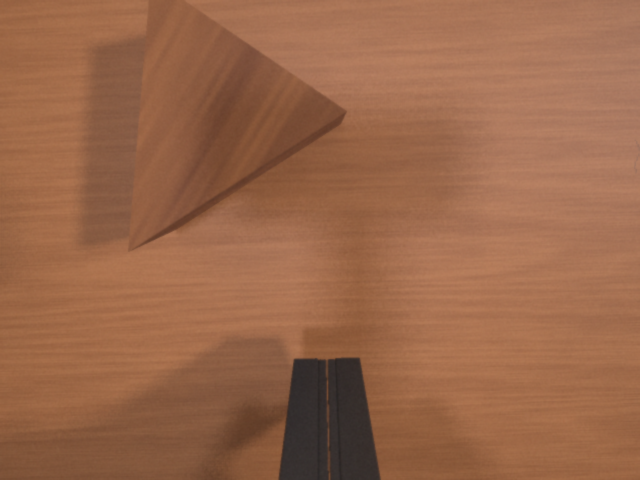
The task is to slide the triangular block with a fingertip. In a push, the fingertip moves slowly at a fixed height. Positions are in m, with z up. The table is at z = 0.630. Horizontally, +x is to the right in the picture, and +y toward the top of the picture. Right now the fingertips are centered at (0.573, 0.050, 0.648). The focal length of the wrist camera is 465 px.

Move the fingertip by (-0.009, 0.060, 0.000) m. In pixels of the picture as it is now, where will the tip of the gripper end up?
(285, 114)

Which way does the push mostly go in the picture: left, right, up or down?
up

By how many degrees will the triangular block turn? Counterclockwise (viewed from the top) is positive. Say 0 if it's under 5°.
40

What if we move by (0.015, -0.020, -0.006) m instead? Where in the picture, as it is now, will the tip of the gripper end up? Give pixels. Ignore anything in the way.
(389, 459)

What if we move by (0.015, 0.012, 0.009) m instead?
(404, 358)
